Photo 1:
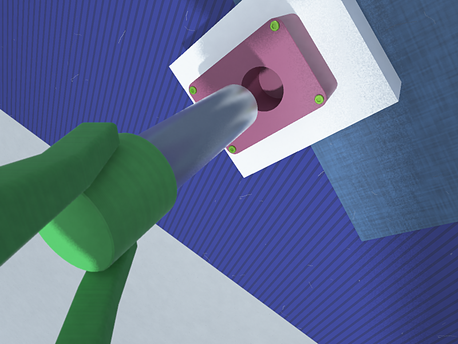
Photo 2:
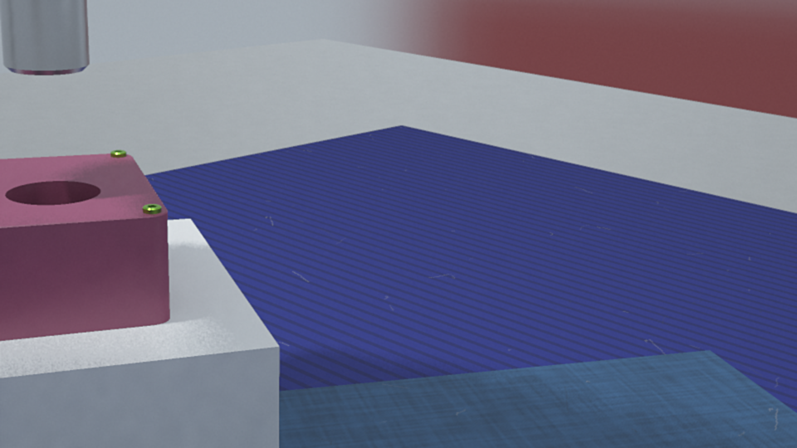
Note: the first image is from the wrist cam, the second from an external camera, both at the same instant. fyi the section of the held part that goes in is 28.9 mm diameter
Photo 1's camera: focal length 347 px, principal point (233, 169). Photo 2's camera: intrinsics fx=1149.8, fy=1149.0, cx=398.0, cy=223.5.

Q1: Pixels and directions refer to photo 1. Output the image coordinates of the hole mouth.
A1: (261, 89)
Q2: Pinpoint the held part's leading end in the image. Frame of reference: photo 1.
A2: (237, 106)
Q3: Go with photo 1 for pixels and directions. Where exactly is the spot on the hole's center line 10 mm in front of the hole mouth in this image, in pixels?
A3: (256, 93)
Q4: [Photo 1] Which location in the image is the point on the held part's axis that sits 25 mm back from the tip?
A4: (219, 119)
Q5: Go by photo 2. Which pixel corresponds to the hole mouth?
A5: (53, 192)
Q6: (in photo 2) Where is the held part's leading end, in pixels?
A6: (47, 69)
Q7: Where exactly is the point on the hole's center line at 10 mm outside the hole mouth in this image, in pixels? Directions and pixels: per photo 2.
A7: (52, 165)
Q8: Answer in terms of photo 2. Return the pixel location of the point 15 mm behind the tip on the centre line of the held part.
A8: (44, 26)
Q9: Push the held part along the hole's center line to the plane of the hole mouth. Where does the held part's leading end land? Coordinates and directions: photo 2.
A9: (54, 193)
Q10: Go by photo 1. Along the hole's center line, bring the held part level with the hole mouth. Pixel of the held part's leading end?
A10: (262, 88)
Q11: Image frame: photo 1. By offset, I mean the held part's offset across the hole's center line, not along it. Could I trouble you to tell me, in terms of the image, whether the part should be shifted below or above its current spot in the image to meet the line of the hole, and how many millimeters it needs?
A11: Below, 0.7 mm
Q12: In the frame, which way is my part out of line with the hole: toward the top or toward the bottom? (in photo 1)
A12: top
